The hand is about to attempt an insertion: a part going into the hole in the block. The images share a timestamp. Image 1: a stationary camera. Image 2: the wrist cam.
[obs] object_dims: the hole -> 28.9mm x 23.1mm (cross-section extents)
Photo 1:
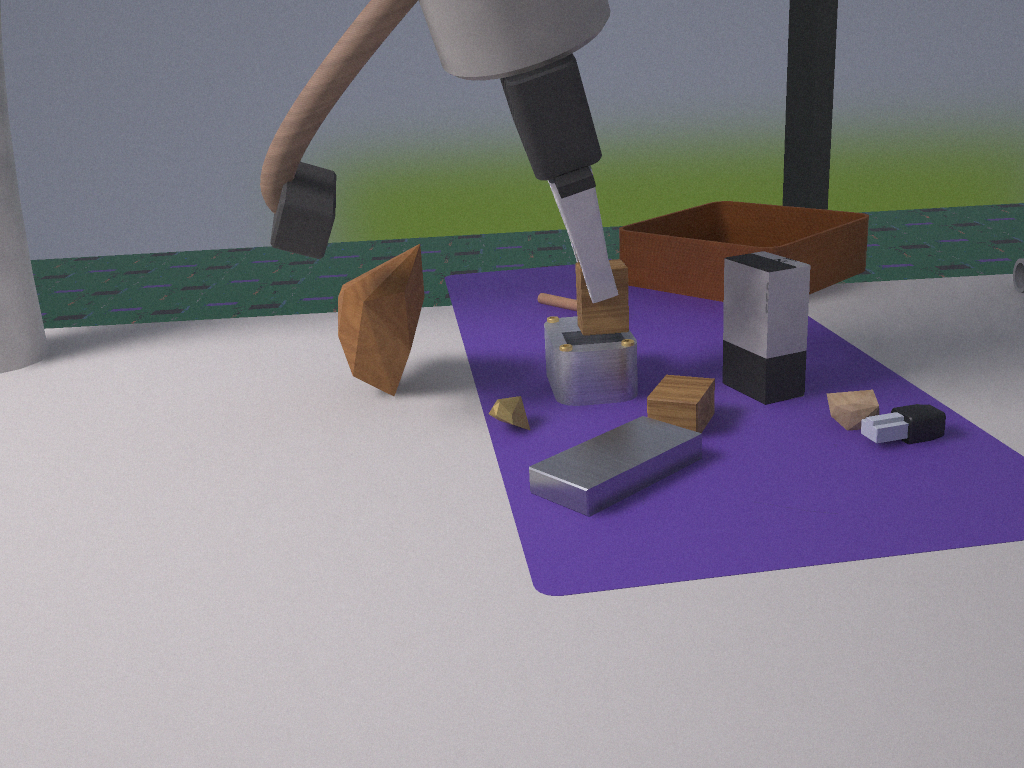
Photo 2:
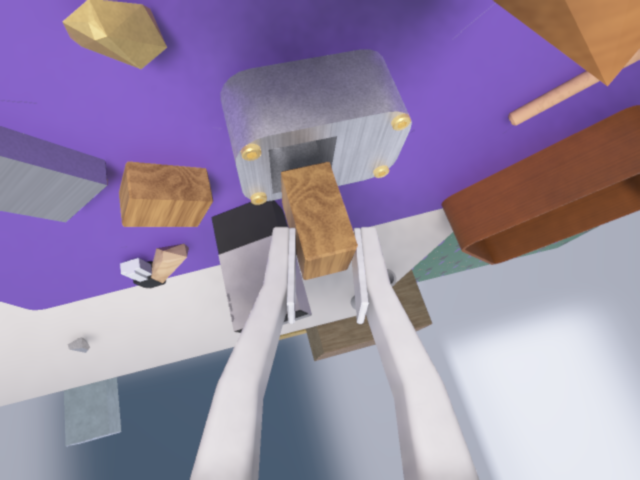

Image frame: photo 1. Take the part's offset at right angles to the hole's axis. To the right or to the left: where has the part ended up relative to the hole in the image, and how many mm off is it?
To the right, 5 mm
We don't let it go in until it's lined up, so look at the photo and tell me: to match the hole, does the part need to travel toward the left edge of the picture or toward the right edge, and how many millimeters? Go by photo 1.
Toward the left edge, 5 mm
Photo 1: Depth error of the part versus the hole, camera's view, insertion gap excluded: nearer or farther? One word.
farther
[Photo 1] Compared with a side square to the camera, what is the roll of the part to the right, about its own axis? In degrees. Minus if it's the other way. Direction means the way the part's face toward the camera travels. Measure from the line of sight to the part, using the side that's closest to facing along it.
9.4
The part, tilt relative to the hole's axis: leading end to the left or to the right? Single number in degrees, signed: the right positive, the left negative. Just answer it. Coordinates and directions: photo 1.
0.0
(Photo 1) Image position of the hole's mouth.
x=593, y=336
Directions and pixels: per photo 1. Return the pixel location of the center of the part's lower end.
x=603, y=329
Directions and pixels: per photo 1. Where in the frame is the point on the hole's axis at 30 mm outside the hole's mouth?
x=591, y=278
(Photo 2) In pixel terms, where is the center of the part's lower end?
x=303, y=182
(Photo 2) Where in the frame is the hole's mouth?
x=302, y=167
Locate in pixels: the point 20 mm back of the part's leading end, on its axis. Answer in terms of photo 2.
x=318, y=231
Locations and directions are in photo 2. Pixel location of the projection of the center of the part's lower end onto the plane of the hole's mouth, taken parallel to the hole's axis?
x=301, y=175
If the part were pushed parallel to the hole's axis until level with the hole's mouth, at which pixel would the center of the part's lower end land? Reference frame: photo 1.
x=603, y=336
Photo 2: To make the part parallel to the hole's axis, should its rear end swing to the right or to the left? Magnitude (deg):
0.0 deg
